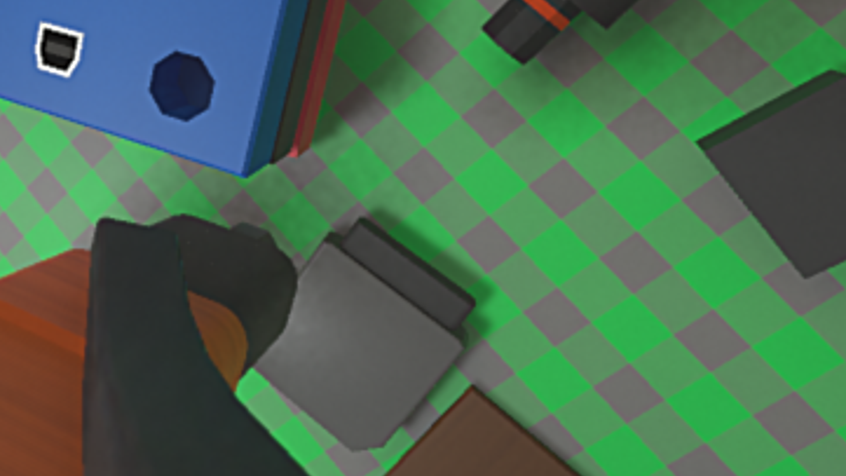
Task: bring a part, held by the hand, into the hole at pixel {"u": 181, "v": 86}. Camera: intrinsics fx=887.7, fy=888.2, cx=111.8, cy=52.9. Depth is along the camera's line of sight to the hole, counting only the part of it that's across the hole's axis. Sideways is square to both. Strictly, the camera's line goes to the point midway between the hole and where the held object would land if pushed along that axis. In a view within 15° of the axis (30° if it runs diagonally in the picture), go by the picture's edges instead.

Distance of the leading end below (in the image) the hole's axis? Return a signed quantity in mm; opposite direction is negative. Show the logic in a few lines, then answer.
Leading end at (248, 257), hole at (181, 86)
Gap along the axis ≈ 21.1 mm
Pushed straight in, it lands at (282, 225)
Its miss has a component of 171.1 px down in the image
Scale that way ≈ 5.38 px/mm
Offset = 171.1 / 5.38 = 31.8 mm
So: 31.8
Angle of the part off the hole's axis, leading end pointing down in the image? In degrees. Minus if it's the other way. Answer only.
4
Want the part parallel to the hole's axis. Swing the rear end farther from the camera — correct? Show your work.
Leading end at (248, 257)
50 mm back along its center line: (122, 345)
If it were straight, that would be at (115, 383)
The difference has a component of 23.4 px closer to the camera
At about 7.49 px/mm, that's 23.4 / 7.49 = 3.1 mm
Its rear end leans asin(3.1 / 50) = 4° that way, so its leading end points farther from the camera
So: Yes
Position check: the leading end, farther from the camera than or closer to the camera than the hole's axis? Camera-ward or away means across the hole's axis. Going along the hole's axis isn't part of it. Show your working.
Leading end at (248, 257), hole at (181, 86)
Gap along the axis ≈ 21.1 mm
Pushed straight in, it lands at (282, 225)
Its miss has a component of 18.5 px closer to the camera
Scale that way ≈ 4.96 px/mm
Offset = 18.5 / 4.96 = 3.7 mm
So: Closer
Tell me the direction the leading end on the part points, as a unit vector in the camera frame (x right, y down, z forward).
[0.42, 0.01, 0.91]
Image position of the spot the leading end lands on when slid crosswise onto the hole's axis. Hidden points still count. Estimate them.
(135, 99)
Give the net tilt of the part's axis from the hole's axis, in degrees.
5
